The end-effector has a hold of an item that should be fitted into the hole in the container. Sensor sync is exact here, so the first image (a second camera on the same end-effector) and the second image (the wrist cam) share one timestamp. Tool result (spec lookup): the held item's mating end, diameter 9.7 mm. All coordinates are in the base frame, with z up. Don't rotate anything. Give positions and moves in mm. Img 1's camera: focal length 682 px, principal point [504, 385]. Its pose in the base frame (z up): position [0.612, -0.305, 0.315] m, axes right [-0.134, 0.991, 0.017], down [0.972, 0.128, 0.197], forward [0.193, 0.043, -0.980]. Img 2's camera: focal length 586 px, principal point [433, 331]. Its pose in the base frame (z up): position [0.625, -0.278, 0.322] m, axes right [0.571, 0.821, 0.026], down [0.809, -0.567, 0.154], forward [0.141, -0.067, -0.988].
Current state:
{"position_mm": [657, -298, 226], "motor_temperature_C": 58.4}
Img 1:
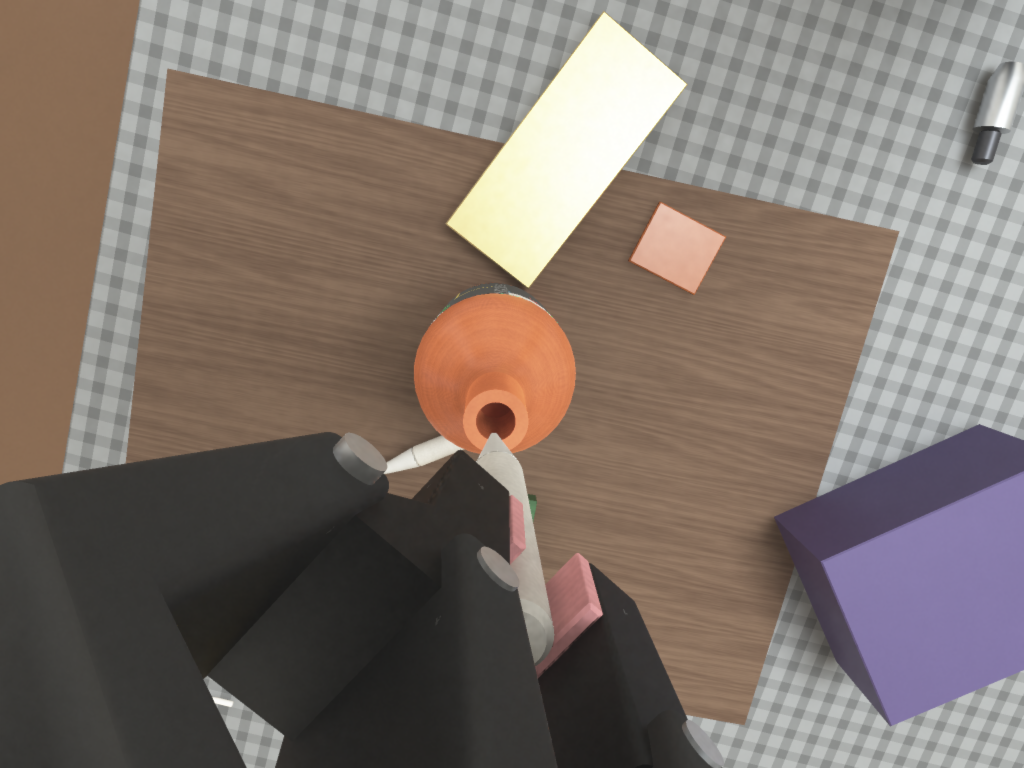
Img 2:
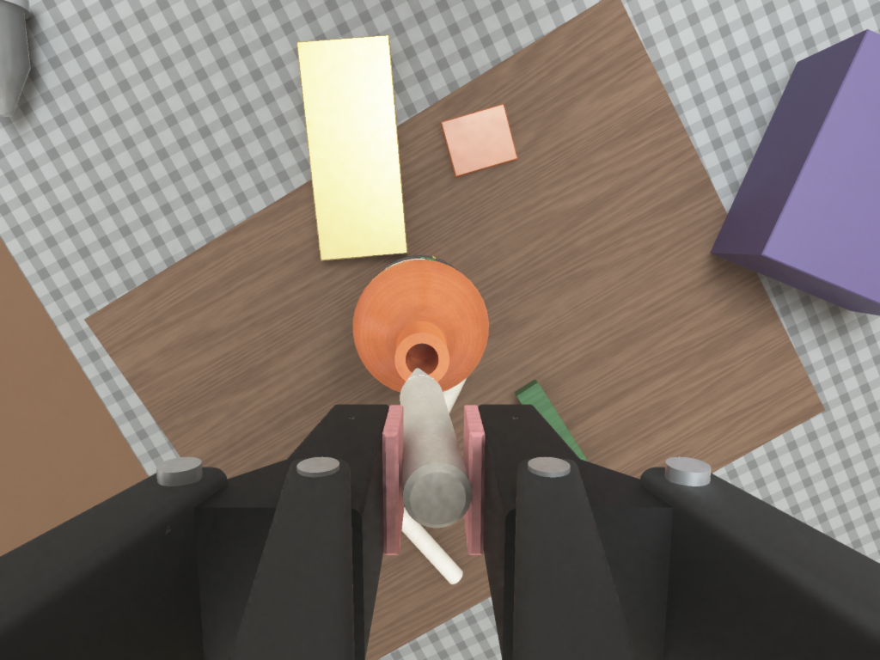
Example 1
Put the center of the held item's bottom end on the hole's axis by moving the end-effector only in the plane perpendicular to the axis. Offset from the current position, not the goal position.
[1, 1, 0]

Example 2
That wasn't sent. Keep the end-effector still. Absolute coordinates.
[657, -298, 226]
